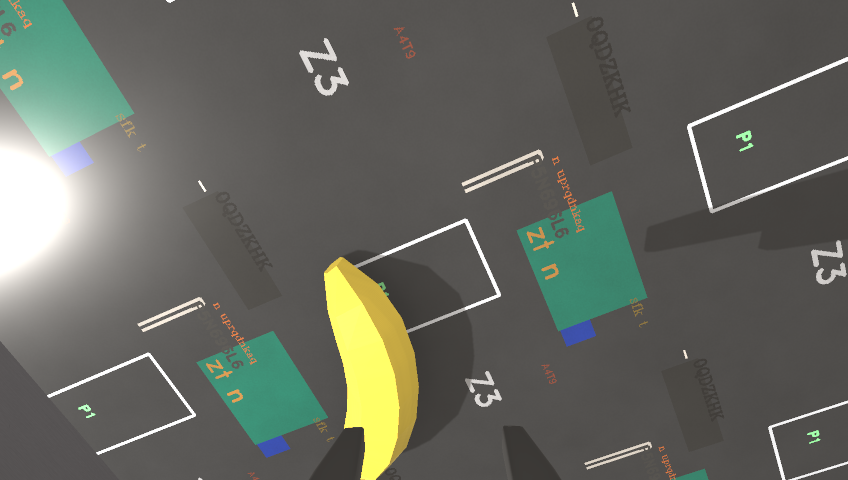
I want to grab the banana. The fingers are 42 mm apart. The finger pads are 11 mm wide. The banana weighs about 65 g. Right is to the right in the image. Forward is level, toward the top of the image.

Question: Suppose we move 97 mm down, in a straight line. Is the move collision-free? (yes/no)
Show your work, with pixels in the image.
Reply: Path of the gripper's tip: (433, 437) to (431, 293)
Height above the table: 93 mm to -4 mm
After 66 mm, a finger hits the banana at (380, 336).
Answer: no

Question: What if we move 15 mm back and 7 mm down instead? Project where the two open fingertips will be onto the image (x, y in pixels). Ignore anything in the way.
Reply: (368, 459) and (497, 458)

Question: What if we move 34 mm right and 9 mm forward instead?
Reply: (477, 415) and (618, 413)

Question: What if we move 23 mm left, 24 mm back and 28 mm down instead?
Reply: (313, 435) and (425, 434)

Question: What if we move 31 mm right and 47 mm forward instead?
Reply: (471, 299) and (626, 297)

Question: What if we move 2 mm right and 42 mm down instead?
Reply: (382, 358) and (493, 357)

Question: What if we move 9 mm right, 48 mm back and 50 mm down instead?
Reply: (404, 444) and (502, 443)

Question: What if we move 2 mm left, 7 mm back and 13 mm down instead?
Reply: (363, 426) and (489, 424)
